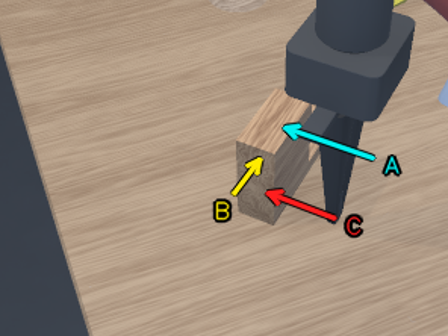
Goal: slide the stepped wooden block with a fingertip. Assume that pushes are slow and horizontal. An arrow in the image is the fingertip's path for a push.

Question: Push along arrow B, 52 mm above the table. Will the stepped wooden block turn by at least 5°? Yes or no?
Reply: No
